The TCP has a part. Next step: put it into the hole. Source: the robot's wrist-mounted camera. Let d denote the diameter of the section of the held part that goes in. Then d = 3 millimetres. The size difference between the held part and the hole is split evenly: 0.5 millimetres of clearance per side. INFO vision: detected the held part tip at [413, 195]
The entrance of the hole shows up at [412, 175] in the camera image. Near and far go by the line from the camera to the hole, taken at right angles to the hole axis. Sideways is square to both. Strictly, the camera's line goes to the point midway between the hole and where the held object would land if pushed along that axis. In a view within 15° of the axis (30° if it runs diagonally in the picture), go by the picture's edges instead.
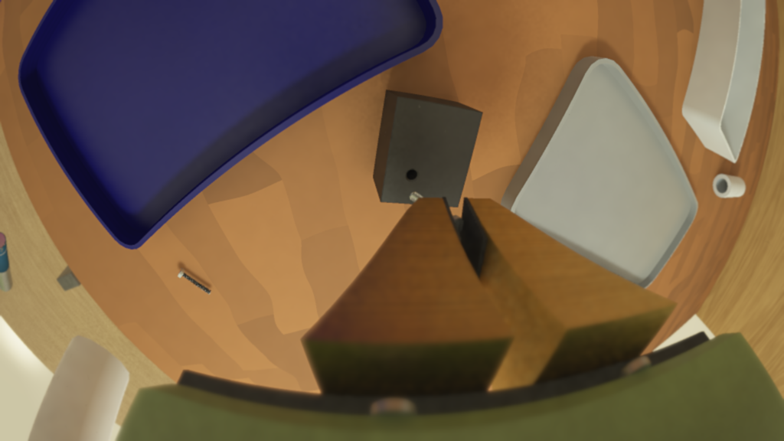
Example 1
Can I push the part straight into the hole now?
No. Swing the part's back end 17.2 degrees left and 12.3 degrees toward the camera, pivoting on its tip. Move the part 3.2 mm right and 0.6 mm toward the camera. Then guide it straight in.

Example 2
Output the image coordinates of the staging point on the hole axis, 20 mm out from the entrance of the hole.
[427, 200]

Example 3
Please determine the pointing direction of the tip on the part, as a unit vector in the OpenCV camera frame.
[-0.51, -0.47, 0.72]

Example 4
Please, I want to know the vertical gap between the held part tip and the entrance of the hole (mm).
12.2

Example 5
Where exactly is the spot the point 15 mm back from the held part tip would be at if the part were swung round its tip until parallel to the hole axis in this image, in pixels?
[425, 218]

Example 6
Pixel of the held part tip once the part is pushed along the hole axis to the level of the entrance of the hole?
[405, 181]
